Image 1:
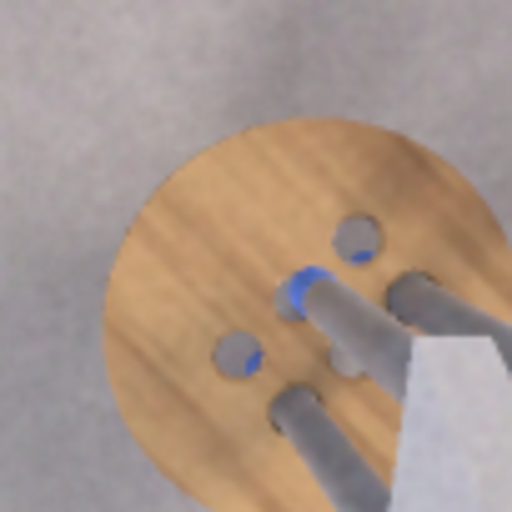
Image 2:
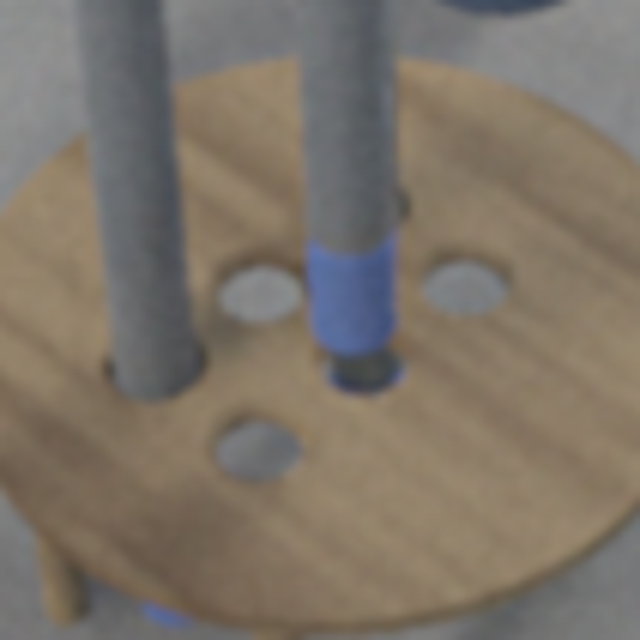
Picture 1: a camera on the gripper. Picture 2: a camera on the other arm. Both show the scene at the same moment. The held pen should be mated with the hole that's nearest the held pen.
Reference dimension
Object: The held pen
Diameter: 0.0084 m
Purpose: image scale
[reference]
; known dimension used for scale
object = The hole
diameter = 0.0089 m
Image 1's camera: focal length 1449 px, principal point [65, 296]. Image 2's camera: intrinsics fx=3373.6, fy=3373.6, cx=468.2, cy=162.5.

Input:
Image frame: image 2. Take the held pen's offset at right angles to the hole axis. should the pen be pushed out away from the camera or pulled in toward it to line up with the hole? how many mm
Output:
pushed out away from the camera, 3.0 mm
